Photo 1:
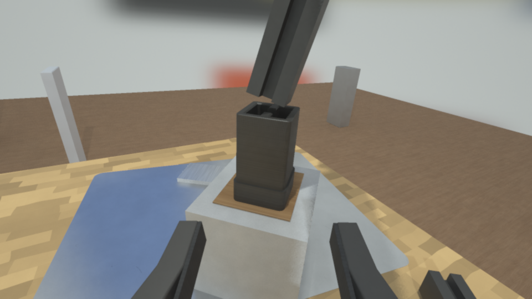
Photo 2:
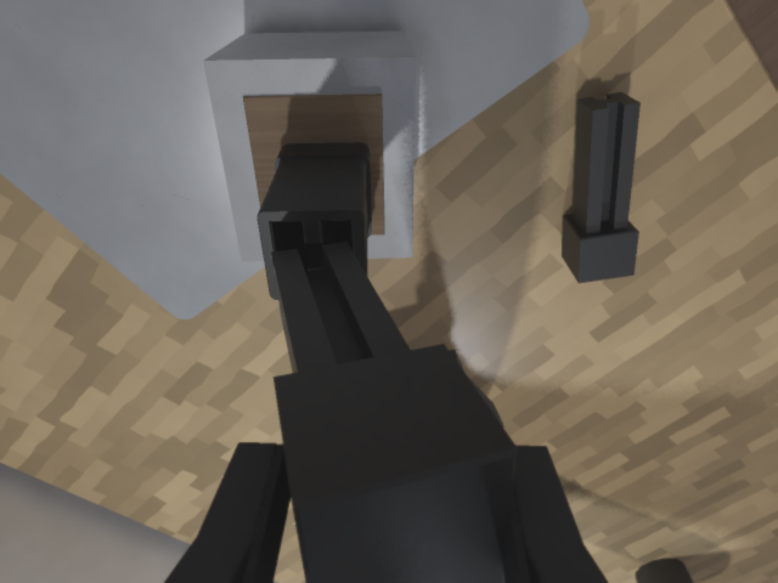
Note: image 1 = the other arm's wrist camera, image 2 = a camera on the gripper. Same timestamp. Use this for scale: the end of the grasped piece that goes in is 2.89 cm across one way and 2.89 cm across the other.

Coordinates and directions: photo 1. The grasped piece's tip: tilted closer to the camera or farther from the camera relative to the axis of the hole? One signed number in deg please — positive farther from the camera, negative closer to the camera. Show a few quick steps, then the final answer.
If it were straight, the grasped piece would be seen about 76° from end-on
It's seen about 79° from end-on
Its rear end leans 79 - 76 = 3° farther from the camera, so its tip points closer to the camera
=> -3
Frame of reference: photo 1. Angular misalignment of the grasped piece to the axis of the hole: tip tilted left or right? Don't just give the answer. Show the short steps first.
Tip at (269, 97)
50 mm back along its center line: (294, 26)
If it were straight, that would be at (274, 22)
The difference has a component of 20.0 px right
At about 1.51 px/mm, that's 20.0 / 1.51 = 13.2 mm
Its rear end leans asin(13.2 / 50) = 15° that way, so its tip points left
=> left
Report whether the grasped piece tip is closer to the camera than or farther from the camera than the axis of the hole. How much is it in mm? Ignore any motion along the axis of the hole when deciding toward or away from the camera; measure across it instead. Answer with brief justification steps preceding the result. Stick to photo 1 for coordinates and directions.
Photo 1: tip at (269, 97), hole at (270, 110)
Photo 2: tip at (313, 280), hole at (314, 257)
Let g be the gap along the axis, d the offset away from photo 1's camera, and s the offset to the right in photo 1
s ≈ -1.0 mm
In photo 1 it looks 9.4 mm out along the axis: 0.96 g + 0.28 d = 9.4
In photo 2 it looks 9.2 mm out along the axis: 0.5 g - 0.76 d - 0.41 s = 9.2
Solving: g = 11.0 mm, d = -4.3 mm
=> closer, 4.3 mm
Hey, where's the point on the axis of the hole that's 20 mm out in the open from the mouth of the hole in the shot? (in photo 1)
(271, 84)
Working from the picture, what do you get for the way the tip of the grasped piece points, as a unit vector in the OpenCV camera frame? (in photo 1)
[-0.32, 0.87, 0.38]
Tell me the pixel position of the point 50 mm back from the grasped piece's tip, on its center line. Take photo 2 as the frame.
(338, 348)
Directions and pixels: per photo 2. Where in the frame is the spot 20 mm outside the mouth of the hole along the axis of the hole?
(310, 283)
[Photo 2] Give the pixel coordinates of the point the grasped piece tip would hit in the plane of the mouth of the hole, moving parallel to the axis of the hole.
(316, 266)
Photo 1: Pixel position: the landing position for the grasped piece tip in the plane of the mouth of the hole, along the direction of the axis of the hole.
(268, 111)
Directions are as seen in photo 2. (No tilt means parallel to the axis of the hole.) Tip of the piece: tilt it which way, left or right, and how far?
12° to the right
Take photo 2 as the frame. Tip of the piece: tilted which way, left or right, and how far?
12° to the left
